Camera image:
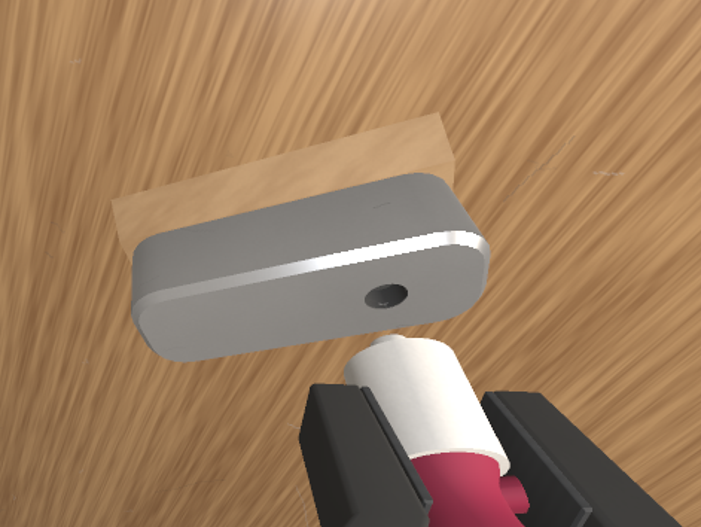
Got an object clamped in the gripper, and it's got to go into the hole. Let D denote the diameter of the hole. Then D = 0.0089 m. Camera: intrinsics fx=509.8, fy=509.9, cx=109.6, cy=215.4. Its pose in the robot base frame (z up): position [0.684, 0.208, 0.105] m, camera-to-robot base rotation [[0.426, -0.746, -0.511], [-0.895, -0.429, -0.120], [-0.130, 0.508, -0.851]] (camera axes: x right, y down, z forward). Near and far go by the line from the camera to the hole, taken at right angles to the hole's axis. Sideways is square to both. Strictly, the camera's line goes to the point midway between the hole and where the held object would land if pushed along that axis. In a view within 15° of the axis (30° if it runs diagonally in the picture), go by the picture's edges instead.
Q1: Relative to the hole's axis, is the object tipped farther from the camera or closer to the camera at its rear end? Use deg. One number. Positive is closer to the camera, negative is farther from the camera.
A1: 0.0
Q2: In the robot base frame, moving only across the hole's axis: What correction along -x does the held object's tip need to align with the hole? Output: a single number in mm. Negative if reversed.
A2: -2.4
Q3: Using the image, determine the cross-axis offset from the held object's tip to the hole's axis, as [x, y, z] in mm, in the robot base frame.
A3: [2.4, -2.2, 0.0]
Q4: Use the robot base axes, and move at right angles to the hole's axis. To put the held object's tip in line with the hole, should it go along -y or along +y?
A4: -y
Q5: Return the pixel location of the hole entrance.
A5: (386,296)
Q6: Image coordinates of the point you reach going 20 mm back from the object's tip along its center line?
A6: (426,438)
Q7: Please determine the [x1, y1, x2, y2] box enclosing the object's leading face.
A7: [368, 333, 408, 354]
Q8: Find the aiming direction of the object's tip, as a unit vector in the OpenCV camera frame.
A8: [0.05, -0.68, 0.73]
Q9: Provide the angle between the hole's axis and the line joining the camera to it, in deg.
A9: 55.7
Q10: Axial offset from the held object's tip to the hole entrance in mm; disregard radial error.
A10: 11.7 mm
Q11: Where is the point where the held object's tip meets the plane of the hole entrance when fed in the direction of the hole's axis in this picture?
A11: (370,299)
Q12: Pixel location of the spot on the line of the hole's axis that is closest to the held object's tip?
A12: (405,341)
